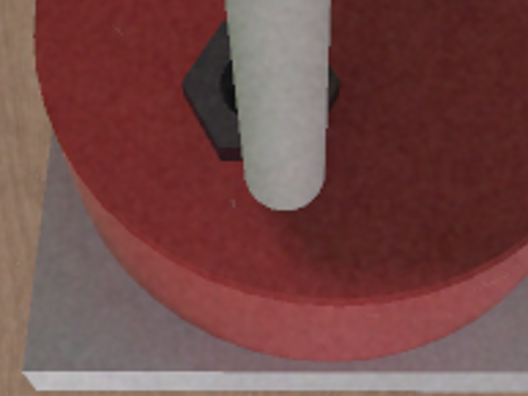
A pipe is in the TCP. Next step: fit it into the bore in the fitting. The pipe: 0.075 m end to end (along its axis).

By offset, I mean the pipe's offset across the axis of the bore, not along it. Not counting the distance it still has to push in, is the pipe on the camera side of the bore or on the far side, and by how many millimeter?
On the camera side, 13.0 mm.
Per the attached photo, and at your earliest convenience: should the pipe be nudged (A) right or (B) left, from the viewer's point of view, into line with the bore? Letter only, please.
B
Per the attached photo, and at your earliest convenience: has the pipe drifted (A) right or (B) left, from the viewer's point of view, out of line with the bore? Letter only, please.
A
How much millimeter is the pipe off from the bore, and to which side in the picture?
2.8 mm to the right
